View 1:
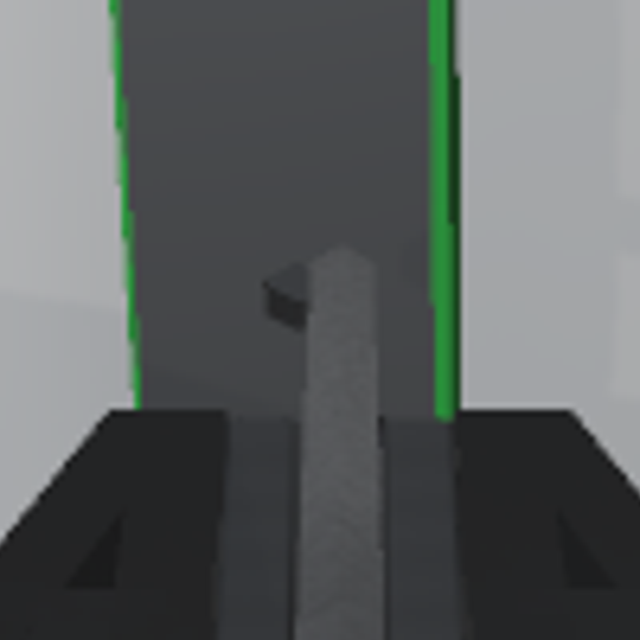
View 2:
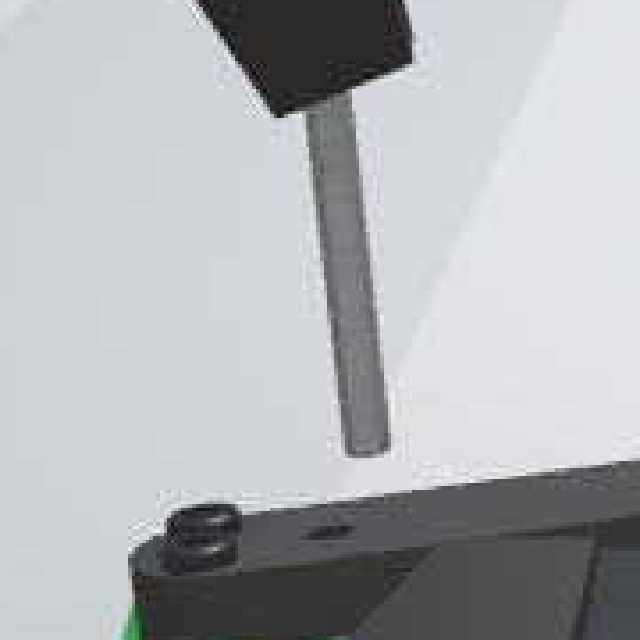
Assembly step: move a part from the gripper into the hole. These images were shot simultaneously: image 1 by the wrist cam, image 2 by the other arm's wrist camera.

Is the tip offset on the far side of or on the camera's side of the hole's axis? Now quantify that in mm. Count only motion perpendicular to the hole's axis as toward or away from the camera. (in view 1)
3.7 mm to the camera's side

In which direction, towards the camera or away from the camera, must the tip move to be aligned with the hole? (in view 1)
Away

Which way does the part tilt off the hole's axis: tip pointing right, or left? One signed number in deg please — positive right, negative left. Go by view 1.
0.0

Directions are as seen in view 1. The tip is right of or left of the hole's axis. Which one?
Right

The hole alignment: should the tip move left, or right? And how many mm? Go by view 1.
2.2 mm left

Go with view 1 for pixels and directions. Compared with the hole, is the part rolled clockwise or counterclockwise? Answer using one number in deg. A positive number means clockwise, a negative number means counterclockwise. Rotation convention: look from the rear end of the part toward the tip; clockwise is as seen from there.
1.5

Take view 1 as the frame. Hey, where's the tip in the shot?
[342, 277]

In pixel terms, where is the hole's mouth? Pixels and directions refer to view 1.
[297, 297]

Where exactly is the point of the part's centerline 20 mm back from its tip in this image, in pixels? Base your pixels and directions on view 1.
[341, 453]

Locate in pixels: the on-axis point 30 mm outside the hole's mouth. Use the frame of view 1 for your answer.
[282, 573]

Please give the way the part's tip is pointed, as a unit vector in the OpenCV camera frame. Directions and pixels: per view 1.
[0.00, -0.28, 0.96]

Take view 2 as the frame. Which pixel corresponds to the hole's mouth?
[330, 532]

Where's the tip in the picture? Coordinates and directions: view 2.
[368, 452]

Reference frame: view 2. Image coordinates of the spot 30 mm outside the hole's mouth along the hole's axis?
[284, 150]

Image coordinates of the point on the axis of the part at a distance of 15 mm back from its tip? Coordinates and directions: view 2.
[346, 260]

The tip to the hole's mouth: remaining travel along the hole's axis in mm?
6.5 mm

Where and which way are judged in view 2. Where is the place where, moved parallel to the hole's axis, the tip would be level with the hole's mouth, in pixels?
[378, 534]

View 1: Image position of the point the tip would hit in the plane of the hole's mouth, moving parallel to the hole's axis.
[342, 232]
